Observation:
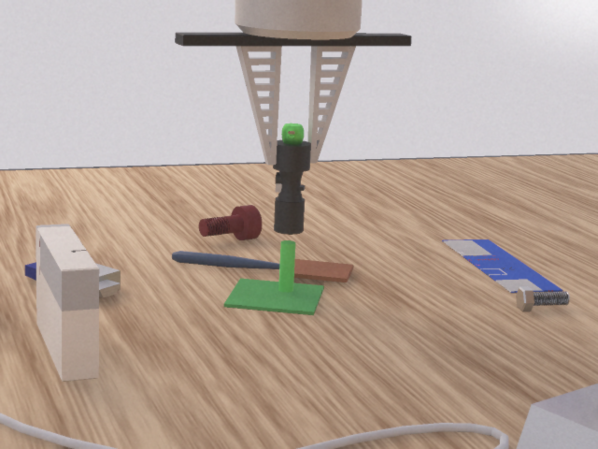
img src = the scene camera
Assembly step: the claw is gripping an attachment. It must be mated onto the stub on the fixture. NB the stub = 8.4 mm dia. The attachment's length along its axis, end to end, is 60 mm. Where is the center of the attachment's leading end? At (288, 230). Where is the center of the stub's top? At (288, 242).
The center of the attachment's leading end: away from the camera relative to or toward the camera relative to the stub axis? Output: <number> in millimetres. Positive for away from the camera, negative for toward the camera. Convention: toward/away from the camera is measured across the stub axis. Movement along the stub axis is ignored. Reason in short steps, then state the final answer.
Leading end at (288, 230), stub at (288, 242)
Gap along the axis ≈ 6.8 mm
Pushed straight on, it lands at (288, 242)
Its miss has a component of 0.0 px toward the camera
Scale that way ≈ 0.48 px/mm
Offset = 0.0 / 0.48 = 0.0 mm
Answer: 0.0

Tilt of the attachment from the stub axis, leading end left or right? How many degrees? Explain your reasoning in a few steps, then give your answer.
Leading end at (288, 230)
50 mm back along its center line: (292, 142)
If it were straight, that would be at (292, 142)
The difference has a component of 0.4 px left
At about 1.82 px/mm, that's 0.4 / 1.82 = 0.2 mm
Its back end leans asin(0.2 / 50) = 0° that way
Answer: 0 deg

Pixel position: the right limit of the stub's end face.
(295, 242)

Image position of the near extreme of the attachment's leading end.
(288, 234)

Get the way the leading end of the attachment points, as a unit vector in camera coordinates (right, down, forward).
[-0.04, 0.97, 0.25]

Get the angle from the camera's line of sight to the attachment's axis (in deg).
75 deg

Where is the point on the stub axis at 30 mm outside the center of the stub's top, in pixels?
(290, 190)

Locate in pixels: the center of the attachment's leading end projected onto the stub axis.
(288, 230)
